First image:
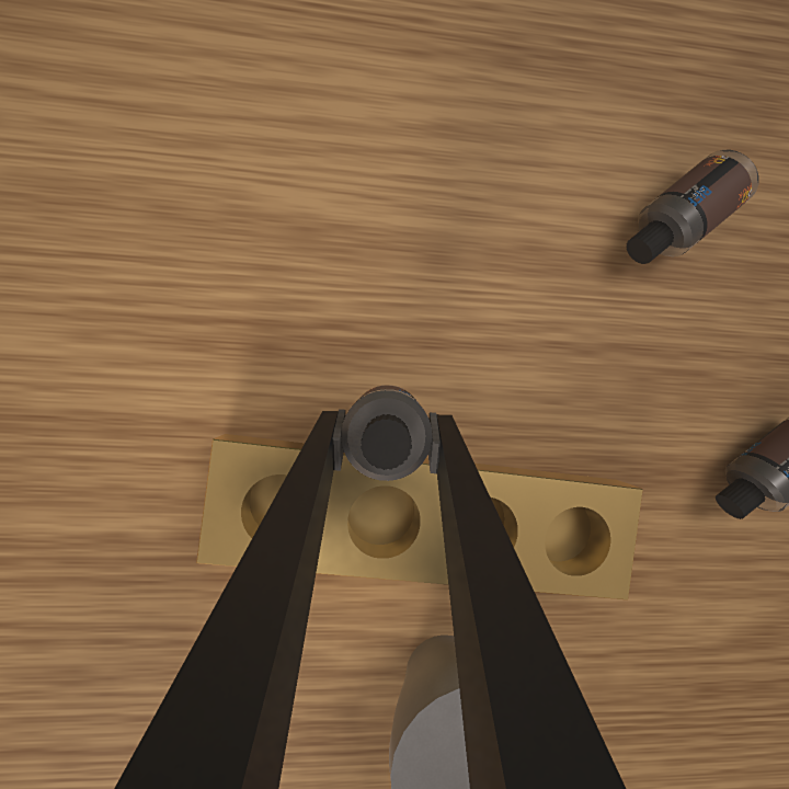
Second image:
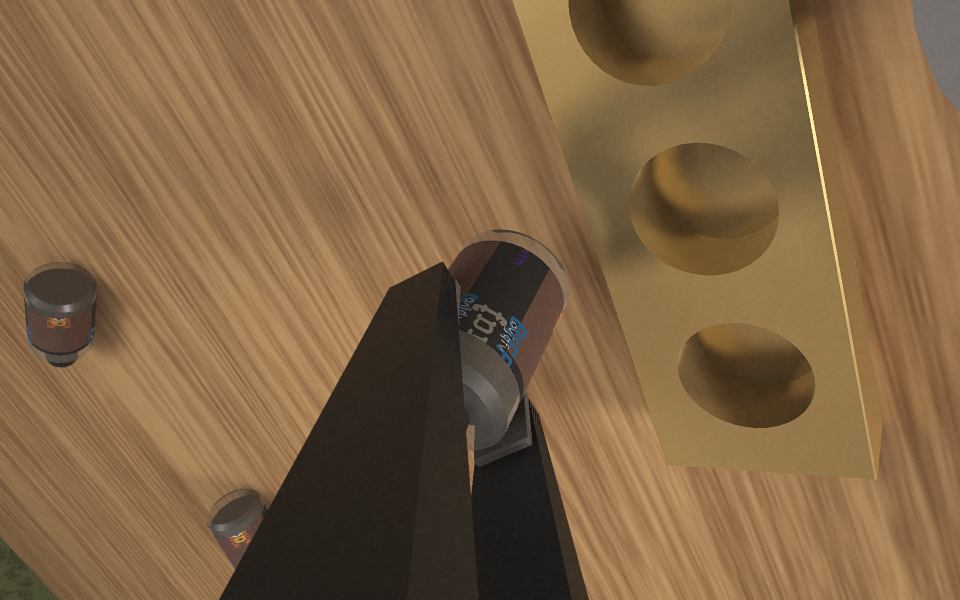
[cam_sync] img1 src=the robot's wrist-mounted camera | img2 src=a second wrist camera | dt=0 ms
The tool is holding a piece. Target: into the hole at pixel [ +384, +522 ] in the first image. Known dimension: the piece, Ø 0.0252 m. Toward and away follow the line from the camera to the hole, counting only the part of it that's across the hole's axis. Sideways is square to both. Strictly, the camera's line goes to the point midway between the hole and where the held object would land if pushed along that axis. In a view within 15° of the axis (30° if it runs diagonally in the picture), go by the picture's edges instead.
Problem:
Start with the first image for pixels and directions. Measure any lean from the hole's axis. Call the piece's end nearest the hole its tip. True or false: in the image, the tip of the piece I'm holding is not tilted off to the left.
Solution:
True
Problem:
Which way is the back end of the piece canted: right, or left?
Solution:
It's canted left.
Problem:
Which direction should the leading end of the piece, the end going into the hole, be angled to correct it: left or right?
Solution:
left
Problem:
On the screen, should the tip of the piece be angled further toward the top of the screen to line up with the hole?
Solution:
No
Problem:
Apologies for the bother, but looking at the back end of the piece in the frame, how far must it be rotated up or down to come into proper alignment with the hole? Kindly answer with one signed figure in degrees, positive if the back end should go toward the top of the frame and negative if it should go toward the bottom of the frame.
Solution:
+2°
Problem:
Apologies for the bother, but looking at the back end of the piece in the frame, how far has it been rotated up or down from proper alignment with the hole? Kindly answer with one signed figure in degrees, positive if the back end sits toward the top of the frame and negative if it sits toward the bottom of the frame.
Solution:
-2°
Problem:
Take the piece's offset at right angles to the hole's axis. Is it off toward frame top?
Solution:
Yes
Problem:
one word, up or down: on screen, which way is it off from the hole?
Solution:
up
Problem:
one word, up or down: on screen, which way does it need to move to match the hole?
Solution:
down
